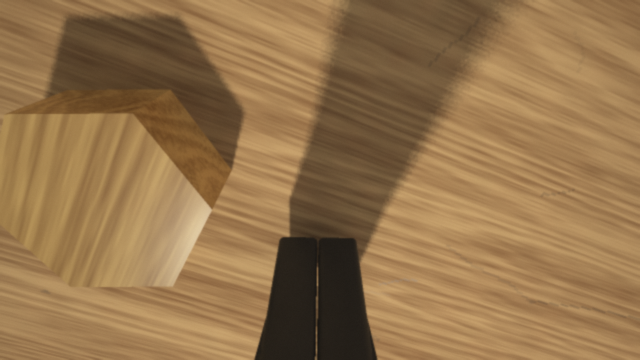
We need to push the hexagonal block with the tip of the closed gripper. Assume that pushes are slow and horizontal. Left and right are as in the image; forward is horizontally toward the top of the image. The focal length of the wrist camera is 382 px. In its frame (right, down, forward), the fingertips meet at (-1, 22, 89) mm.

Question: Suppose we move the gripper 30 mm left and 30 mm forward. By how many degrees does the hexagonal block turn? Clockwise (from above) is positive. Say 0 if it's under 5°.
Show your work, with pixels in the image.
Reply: The push goes from (317, 272) to (165, 151).
In the image, it goes mostly left.
The center of mass is at (120, 188). Projected to the push's height, it's at (123, 185).
The push's line passes above the center of mass.
Pushing left, above the center of mass, turns it counterclockwise.
Answer: -34
